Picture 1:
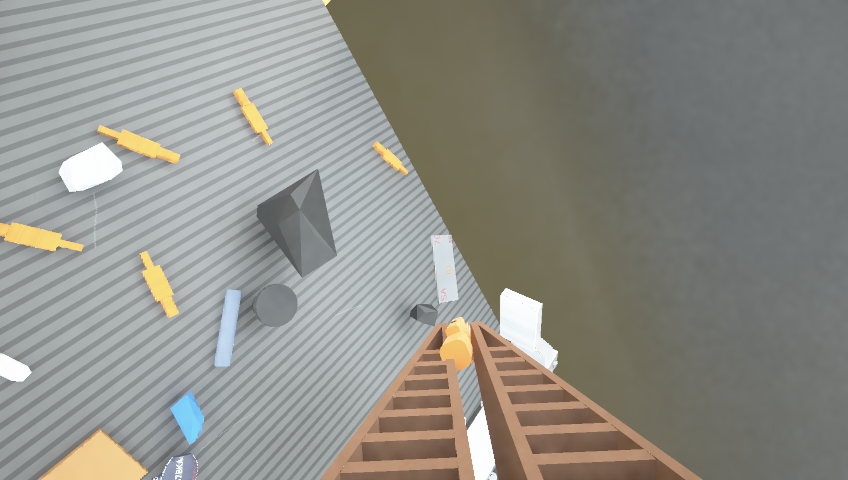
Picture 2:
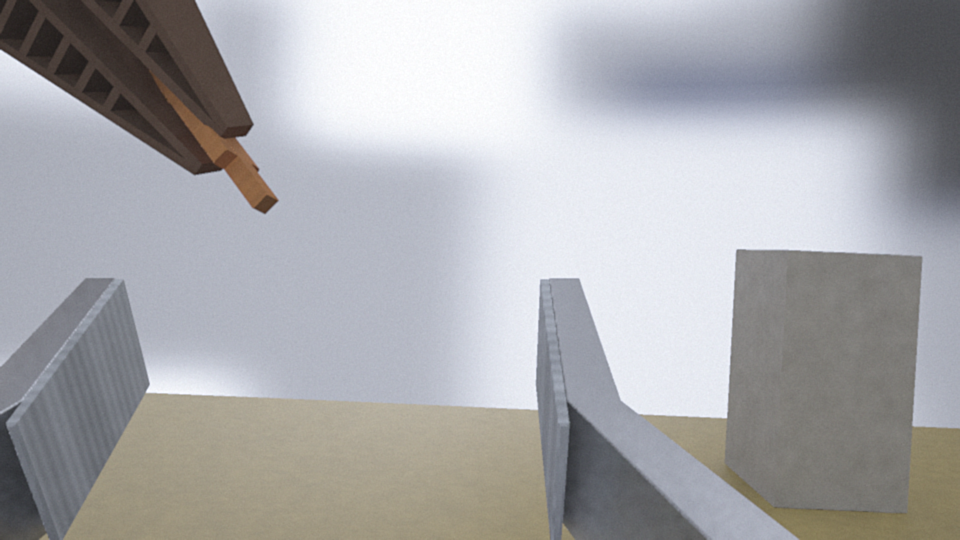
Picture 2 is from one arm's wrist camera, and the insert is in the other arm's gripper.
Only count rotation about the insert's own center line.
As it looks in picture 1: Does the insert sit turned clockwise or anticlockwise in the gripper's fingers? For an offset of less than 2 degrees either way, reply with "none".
anticlockwise
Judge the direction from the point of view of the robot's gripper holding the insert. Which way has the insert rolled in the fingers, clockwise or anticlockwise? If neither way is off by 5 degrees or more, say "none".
anticlockwise
